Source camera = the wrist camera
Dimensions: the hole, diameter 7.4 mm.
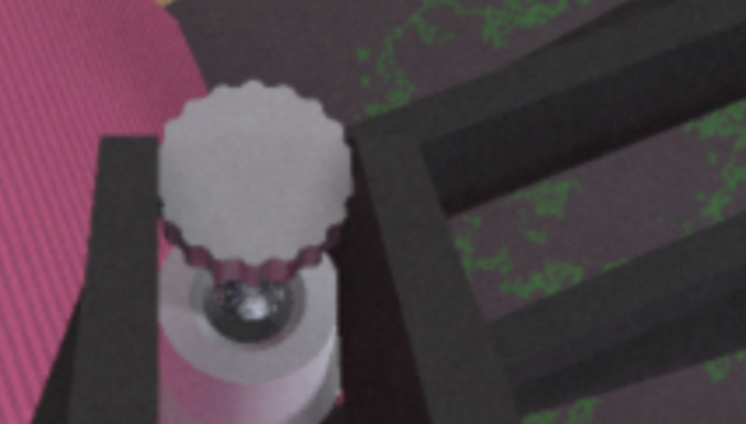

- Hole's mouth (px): (248, 296)

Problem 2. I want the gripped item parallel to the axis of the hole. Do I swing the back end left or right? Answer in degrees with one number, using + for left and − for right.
-1
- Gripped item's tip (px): (248, 287)
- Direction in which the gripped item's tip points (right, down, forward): [0.01, 0.42, 0.91]

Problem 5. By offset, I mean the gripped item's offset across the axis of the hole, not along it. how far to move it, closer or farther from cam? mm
closer, 1 mm

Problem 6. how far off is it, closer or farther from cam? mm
farther, 1 mm
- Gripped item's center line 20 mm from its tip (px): (253, 179)
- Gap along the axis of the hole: 0 mm
